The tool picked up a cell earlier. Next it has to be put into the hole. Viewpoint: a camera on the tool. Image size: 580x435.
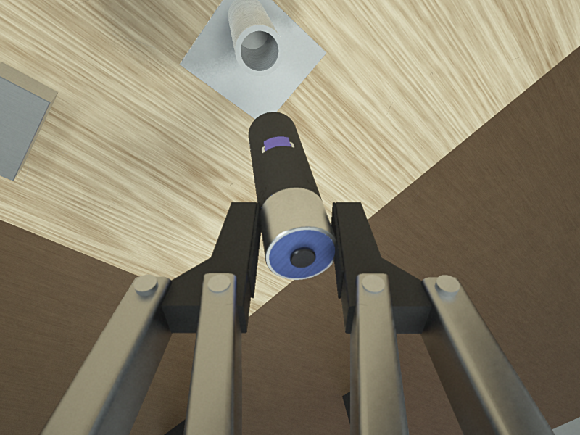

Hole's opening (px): (259,51)
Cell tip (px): (272,134)
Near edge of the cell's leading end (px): (265,112)
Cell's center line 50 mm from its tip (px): (292,217)
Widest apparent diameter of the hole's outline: 40 px
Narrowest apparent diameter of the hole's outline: 38 px
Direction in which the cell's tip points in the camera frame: [-0.15, -0.63, 0.76]
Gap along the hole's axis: 0.0731 m
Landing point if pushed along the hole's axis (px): (253,69)

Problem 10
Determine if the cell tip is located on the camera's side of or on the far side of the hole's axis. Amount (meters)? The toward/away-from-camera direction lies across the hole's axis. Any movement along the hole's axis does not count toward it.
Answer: Far side, 0.0075 m

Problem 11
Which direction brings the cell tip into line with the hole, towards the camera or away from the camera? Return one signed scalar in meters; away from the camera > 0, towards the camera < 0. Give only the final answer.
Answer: -0.0075

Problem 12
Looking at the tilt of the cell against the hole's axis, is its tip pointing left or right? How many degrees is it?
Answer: Right, 1°

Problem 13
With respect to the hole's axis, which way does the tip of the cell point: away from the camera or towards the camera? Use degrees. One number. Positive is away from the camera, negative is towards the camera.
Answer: 1

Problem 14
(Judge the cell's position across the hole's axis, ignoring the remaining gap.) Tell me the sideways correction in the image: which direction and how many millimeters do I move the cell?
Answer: Right, 6.0 mm

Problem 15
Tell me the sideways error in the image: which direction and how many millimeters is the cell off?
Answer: Left, 6.0 mm
